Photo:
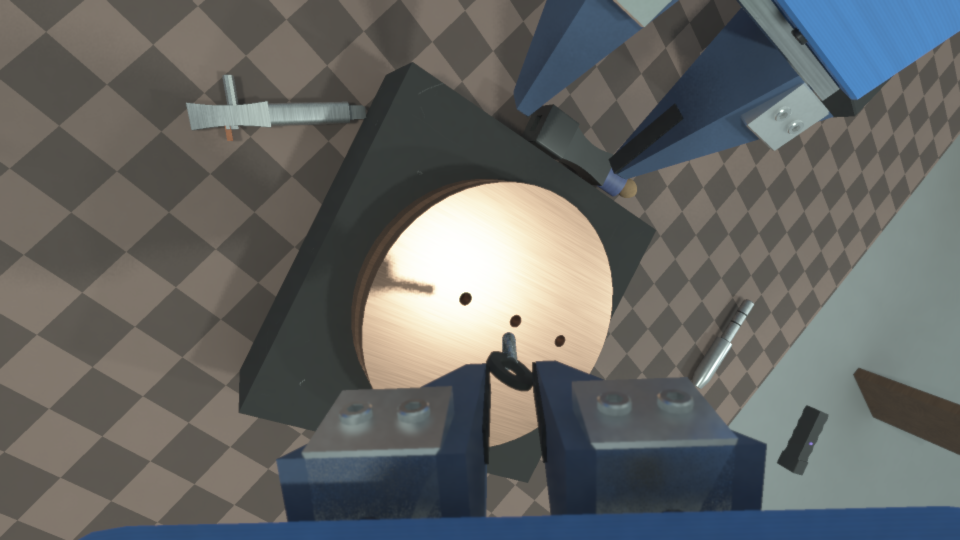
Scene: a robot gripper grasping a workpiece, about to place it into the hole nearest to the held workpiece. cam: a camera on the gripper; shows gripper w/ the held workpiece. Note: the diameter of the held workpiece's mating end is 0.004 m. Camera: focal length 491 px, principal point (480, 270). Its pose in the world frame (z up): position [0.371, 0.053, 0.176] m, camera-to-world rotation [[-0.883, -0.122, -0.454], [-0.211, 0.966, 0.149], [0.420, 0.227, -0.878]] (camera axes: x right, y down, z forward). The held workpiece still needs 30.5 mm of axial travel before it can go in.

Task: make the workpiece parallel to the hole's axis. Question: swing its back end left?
no
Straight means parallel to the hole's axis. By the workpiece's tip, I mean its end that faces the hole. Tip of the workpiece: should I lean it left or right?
Left.
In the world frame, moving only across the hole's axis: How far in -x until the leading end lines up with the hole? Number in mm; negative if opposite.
-1.1
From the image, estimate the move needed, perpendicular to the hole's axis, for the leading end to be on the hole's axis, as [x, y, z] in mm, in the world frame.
[1.1, -2.9, 0.0]
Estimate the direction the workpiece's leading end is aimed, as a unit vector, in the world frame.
[-0.45, -0.09, -0.89]
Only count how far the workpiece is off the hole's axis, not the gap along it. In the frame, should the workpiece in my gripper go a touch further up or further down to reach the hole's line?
up
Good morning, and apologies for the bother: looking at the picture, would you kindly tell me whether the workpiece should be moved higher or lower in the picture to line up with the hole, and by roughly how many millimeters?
Higher, by 3.0 mm
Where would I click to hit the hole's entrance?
(465, 298)
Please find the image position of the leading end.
(508, 338)
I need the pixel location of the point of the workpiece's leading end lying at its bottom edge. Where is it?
(508, 344)
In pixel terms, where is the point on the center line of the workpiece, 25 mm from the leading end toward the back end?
(510, 377)
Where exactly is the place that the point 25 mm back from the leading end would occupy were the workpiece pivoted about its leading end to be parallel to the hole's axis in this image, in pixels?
(557, 374)
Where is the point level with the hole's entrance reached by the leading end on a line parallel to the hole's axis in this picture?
(466, 307)
